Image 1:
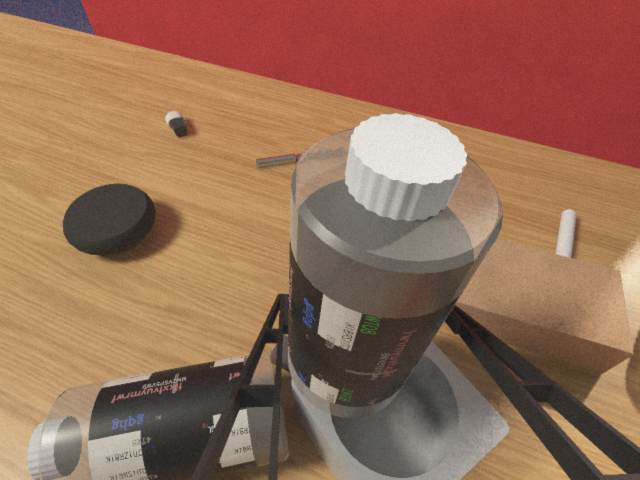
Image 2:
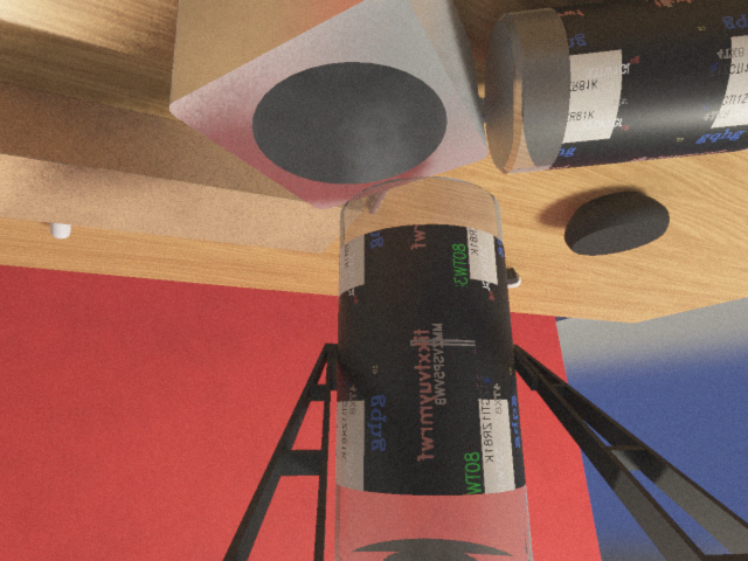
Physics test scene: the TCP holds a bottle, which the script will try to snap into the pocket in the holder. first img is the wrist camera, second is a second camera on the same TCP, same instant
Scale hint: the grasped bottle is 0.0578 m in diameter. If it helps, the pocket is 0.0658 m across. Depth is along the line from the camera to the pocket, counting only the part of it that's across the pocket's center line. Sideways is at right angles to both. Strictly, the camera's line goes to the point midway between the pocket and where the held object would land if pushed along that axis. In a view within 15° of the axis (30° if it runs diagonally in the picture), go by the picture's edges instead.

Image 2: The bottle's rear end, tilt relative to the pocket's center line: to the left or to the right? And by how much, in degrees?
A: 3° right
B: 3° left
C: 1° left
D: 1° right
B

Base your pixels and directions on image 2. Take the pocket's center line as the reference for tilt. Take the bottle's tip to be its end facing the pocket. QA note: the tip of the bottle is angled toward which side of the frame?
Right

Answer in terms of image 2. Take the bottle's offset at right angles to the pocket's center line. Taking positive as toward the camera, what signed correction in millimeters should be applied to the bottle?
+19.8 mm

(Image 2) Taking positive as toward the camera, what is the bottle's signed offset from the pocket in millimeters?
-19.8 mm

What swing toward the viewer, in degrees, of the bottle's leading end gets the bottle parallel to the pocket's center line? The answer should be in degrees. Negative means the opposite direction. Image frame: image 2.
-1

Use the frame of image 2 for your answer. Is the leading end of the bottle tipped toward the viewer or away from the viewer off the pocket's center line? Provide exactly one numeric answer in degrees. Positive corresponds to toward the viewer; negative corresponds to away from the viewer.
1

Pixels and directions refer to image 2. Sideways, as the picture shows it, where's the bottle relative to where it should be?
Too far right

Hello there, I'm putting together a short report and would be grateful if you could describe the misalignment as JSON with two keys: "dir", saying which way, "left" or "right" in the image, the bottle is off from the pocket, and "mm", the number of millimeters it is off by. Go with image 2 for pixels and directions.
{"dir": "right", "mm": 21.8}
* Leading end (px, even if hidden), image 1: [346, 357]
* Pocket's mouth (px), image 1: [393, 403]
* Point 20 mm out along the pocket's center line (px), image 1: [400, 390]
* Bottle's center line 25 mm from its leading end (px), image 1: [353, 333]
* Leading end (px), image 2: [418, 212]
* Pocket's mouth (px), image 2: [350, 135]
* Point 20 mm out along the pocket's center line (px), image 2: [353, 186]
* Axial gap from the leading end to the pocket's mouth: 0.0219 m
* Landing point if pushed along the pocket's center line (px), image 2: [413, 161]
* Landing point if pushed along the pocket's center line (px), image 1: [343, 373]

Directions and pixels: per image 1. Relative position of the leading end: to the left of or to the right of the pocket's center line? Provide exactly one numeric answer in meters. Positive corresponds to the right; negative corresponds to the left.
-0.0291

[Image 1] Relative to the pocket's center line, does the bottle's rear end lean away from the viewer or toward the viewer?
Away

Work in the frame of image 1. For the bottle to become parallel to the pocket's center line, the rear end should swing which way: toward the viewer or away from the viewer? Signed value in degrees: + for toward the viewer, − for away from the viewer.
3
